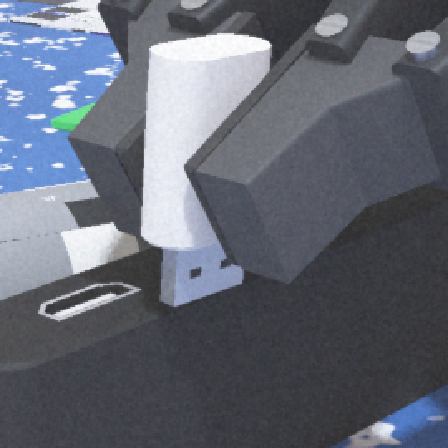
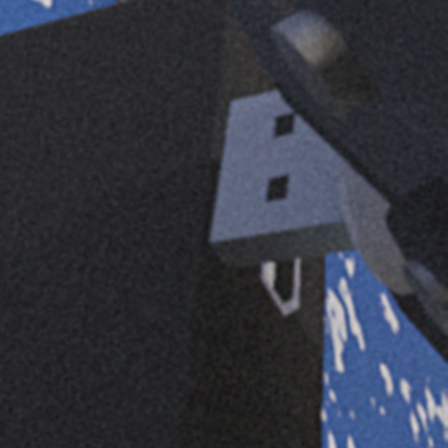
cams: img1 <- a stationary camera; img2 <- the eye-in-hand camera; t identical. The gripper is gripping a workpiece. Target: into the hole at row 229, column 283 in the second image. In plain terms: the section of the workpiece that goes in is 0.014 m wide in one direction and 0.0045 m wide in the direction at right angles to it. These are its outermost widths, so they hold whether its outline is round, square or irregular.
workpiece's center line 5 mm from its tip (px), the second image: [307, 176]
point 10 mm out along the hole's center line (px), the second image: [425, 210]

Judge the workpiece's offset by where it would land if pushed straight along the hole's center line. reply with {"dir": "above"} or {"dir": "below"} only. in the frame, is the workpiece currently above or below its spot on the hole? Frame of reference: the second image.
{"dir": "above"}

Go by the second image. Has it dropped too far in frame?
No

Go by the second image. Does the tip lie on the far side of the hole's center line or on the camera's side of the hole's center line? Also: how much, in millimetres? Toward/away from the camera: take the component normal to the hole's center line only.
camera's side, 16 mm

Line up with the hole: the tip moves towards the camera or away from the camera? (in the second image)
away
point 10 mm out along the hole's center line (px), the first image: [82, 232]
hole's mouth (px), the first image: [85, 299]
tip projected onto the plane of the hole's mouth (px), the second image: [203, 195]

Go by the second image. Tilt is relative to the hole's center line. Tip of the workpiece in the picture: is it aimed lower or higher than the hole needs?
lower

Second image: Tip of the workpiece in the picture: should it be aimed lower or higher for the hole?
higher
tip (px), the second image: [233, 190]
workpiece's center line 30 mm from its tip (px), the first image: [209, 84]

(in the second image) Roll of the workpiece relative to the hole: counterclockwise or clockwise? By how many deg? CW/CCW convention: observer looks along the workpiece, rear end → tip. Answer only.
clockwise, 1 degree

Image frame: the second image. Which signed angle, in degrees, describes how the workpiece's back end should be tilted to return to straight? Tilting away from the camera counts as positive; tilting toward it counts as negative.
+4°

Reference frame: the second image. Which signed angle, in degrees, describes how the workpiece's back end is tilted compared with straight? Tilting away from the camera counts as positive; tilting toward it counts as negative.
-4°
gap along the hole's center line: 2 mm
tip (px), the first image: [197, 291]
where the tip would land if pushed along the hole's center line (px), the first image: [197, 305]

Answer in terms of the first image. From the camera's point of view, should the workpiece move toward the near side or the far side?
Toward the far side.

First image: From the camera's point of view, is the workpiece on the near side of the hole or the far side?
The near side.
